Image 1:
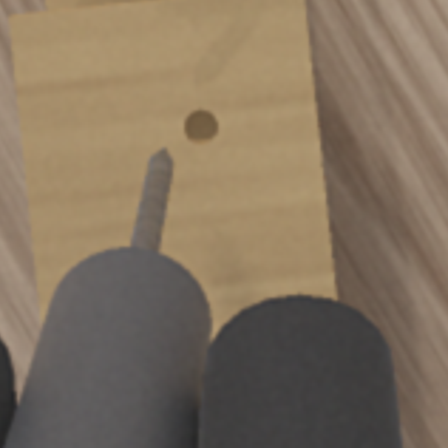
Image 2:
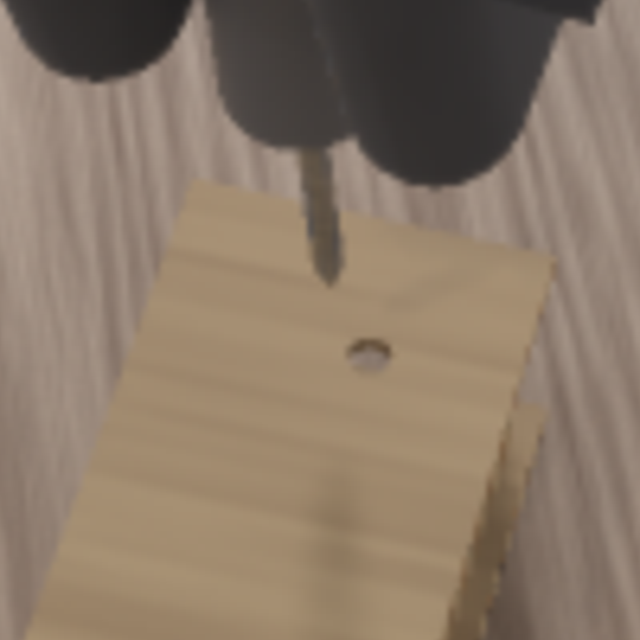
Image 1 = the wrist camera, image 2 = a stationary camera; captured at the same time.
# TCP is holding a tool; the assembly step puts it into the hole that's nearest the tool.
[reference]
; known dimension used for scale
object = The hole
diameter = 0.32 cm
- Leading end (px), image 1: [164, 149]
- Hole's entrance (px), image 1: [201, 127]
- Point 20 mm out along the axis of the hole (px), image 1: [185, 181]
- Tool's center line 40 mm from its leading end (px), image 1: [111, 414]
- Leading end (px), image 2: [331, 285]
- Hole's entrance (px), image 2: [369, 356]
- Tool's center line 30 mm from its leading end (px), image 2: [303, 72]
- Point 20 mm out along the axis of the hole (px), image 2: [369, 185]
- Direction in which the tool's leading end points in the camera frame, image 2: [0.06, 0.39, 0.92]
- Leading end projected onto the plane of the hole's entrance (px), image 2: [332, 347]
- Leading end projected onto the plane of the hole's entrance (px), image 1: [171, 130]
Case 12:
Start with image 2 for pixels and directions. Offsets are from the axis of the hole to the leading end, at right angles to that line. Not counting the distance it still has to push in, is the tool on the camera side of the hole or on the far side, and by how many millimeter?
On the far side, 0.7 mm.
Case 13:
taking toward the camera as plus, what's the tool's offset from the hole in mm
-0.7 mm
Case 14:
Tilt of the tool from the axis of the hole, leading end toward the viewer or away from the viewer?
Away
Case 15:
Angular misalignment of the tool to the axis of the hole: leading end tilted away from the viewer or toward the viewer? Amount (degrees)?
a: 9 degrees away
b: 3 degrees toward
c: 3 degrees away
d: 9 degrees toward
a
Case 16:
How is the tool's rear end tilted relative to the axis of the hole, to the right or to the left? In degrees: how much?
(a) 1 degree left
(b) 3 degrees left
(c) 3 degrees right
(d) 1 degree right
b
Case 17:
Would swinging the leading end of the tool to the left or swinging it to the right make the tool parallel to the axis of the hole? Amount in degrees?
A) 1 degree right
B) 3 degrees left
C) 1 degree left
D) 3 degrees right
B
